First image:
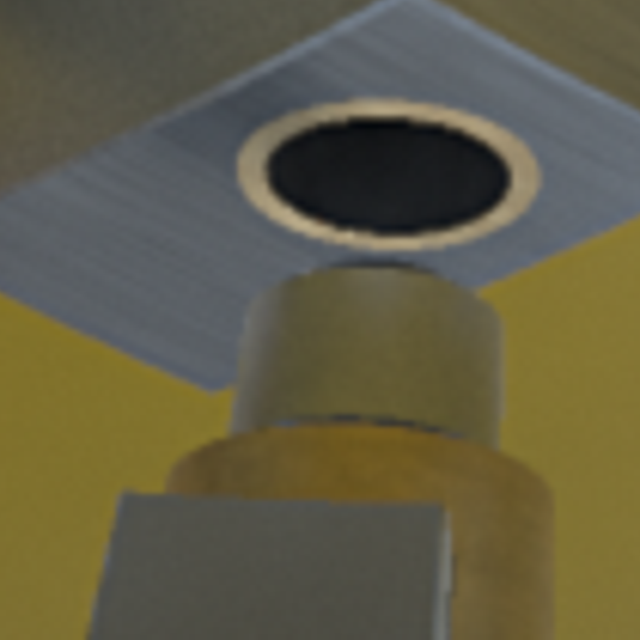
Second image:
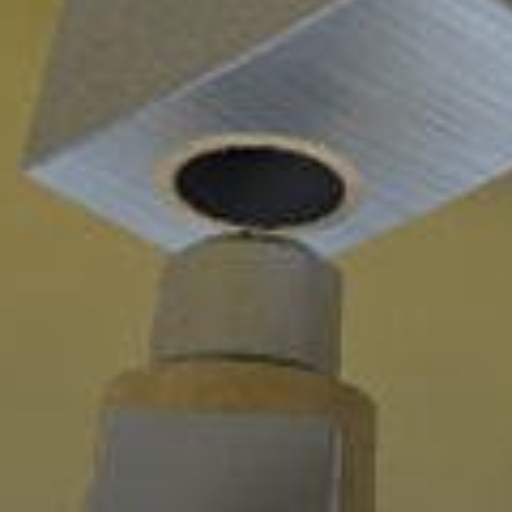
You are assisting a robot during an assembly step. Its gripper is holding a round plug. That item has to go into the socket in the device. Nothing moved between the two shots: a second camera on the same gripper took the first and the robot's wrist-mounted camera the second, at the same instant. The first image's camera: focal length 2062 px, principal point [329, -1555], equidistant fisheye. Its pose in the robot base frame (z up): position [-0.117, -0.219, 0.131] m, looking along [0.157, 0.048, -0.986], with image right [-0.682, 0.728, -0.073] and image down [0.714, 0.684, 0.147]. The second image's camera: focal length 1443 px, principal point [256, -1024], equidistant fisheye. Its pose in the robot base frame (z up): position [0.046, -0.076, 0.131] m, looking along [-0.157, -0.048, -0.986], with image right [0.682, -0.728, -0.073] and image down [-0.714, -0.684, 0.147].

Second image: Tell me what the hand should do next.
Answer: Swing the round plug's back end 3 degrees toward the viewer, pivoting on its tip. Shift the round plug 1.4 mm away from the viewer. Then guide it straight in.
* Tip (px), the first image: [376, 301]
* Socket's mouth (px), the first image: [387, 178]
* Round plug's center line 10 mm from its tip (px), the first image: [364, 444]
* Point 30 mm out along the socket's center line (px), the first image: [352, 627]
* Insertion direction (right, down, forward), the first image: [0.07, -0.15, 0.99]
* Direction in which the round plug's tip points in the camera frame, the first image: [0.08, -0.10, 0.99]
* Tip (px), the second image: [254, 258]
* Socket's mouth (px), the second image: [259, 188]
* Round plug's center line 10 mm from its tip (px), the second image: [243, 364]
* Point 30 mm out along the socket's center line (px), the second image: [227, 501]
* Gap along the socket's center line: 8.1 mm
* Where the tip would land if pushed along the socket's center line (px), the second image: [261, 180]
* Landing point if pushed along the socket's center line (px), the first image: [384, 190]
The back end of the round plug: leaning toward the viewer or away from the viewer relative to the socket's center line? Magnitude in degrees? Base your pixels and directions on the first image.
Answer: 3 degrees toward
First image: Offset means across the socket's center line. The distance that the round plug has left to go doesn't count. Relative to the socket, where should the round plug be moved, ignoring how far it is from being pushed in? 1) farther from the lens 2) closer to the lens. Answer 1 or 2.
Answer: 2
